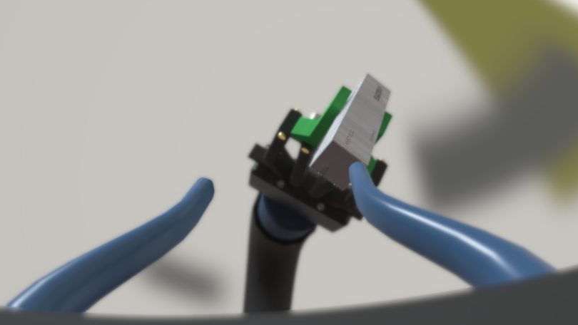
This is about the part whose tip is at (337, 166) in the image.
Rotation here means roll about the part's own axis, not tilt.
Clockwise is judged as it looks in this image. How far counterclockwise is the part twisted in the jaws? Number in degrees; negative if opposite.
-7.2

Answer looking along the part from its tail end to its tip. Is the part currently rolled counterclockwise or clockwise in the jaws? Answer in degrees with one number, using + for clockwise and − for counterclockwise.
-7.2

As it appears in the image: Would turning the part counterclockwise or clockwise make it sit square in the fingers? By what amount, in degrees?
counterclockwise, 7.2°

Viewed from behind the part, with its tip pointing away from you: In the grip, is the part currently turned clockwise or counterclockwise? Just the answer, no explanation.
counterclockwise
